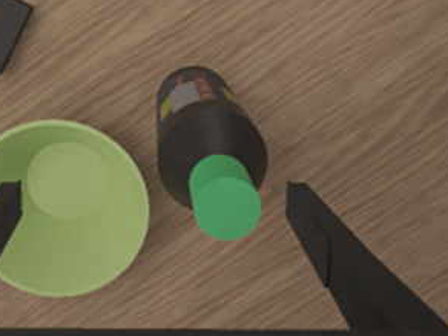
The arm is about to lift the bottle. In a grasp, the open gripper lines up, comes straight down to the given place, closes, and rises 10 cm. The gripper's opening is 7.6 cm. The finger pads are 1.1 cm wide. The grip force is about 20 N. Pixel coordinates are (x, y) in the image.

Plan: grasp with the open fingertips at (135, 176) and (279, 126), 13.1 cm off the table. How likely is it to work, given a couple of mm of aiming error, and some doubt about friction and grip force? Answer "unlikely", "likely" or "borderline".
borderline
